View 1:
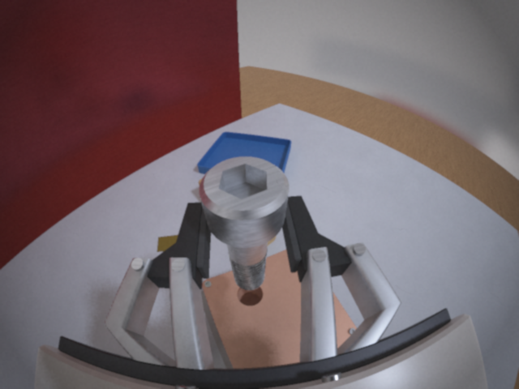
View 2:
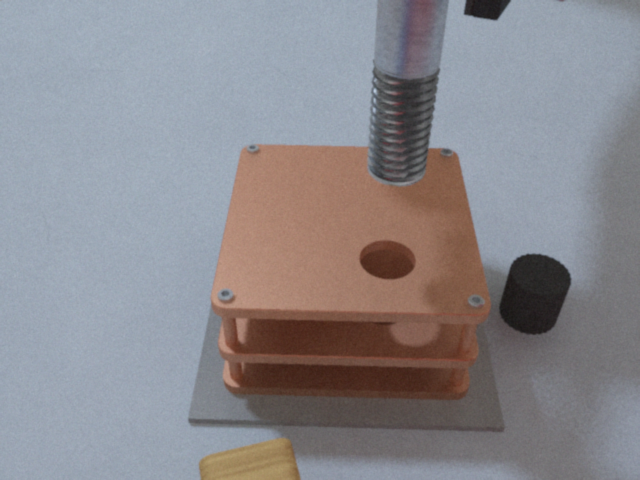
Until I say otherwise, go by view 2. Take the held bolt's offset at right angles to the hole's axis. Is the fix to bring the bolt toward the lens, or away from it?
Toward the lens, 1 mm.
